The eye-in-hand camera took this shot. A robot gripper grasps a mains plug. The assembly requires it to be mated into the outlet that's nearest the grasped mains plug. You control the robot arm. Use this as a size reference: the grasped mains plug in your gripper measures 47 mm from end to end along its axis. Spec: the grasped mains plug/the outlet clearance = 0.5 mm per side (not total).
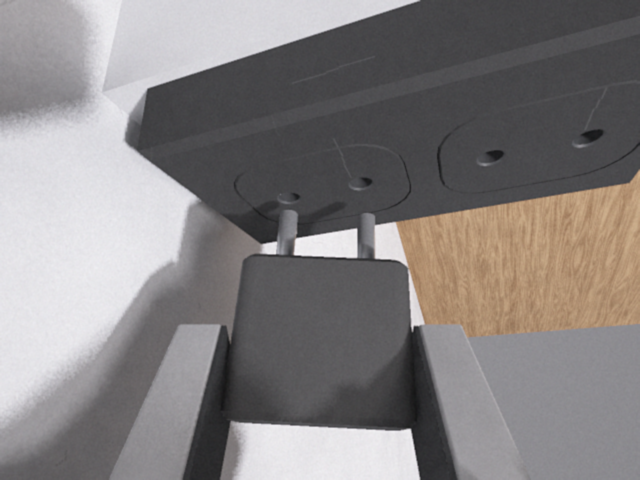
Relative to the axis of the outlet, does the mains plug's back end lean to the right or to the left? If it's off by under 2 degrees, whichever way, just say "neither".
left
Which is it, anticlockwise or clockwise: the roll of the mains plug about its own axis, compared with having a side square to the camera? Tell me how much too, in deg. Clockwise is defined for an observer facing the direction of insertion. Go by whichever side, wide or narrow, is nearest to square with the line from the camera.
0 degrees
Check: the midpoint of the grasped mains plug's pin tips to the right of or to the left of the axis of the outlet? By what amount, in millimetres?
right, 0.6 mm
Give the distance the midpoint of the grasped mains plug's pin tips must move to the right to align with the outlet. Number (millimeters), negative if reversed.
-0.6
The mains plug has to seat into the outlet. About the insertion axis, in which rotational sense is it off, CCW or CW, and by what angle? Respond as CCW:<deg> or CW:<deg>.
CW:19
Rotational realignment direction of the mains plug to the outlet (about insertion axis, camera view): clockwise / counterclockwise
counterclockwise
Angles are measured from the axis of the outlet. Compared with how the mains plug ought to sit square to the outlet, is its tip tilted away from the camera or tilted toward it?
Away from the camera
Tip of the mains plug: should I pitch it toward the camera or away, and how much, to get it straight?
Toward, 5°
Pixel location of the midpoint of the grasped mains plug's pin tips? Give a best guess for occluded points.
(327, 214)
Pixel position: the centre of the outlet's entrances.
(324, 191)
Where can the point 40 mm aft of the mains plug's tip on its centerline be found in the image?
(319, 384)
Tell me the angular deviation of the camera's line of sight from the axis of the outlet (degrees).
61 degrees
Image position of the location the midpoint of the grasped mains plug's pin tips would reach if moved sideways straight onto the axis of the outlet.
(325, 212)
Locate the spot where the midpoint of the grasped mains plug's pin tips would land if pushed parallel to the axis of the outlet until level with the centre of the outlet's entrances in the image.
(326, 193)
